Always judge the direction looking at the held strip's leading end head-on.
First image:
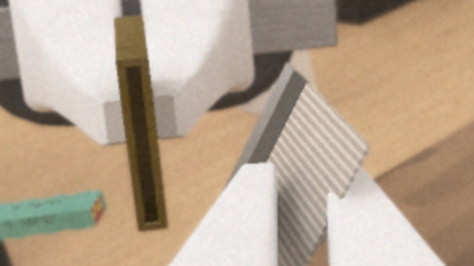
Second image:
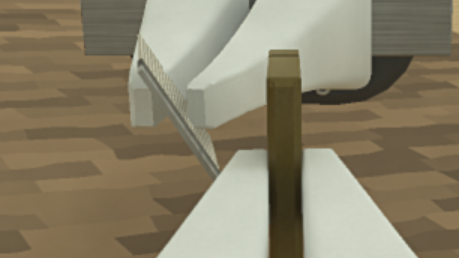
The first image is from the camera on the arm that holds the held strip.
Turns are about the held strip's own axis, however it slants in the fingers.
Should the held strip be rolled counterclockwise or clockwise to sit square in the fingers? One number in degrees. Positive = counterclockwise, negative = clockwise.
-30

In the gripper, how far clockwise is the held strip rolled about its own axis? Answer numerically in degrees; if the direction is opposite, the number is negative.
-30
